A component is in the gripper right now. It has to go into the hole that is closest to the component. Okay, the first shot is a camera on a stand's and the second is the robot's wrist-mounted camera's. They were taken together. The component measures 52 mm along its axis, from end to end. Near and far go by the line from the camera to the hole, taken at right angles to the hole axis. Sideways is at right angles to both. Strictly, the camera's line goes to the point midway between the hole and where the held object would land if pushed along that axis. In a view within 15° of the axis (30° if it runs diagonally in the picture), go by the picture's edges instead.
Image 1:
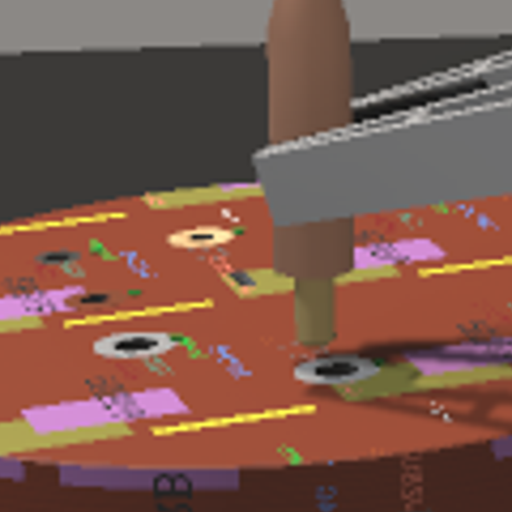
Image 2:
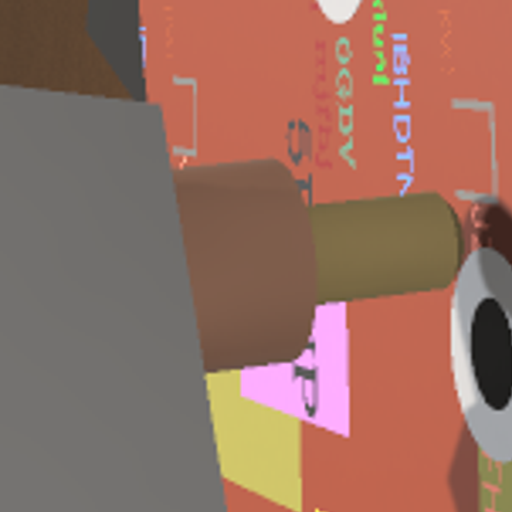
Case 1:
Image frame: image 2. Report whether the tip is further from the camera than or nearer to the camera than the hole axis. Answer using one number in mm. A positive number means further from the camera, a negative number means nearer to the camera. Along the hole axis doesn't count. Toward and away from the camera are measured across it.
0.1
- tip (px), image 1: [316, 343]
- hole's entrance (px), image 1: [336, 370]
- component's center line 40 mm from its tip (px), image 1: [309, 60]
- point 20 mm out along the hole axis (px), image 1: [327, 228]
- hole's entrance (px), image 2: [493, 353]
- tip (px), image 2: [449, 238]
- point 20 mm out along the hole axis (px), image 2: [169, 381]
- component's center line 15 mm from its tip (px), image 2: [213, 266]
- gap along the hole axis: 2.1 mm
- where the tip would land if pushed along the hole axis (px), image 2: [482, 236]
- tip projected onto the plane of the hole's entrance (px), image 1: [317, 358]
